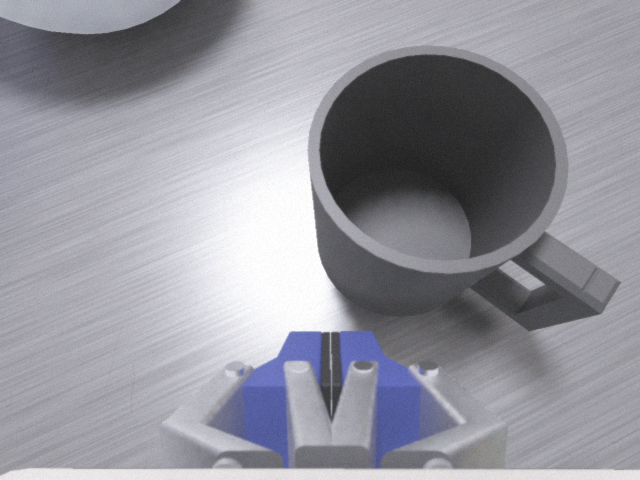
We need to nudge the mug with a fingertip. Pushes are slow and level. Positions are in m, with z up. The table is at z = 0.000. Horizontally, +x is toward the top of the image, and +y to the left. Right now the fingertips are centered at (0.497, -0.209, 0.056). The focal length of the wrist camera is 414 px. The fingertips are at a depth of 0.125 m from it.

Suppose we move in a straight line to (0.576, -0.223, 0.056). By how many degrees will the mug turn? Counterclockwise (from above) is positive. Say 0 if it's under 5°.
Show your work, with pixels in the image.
The push goes from (331, 367) to (369, 138).
In the image, it goes mostly up.
The center of mass is at (420, 218). Projected to the push's height, it's at (433, 194).
The push's line passes left of the center of mass.
Pushing up, left of the center of mass, turns it clockwise.
Answer: -45

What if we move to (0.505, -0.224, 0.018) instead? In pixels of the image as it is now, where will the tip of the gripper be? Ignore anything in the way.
(370, 349)

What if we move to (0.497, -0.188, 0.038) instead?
(269, 368)
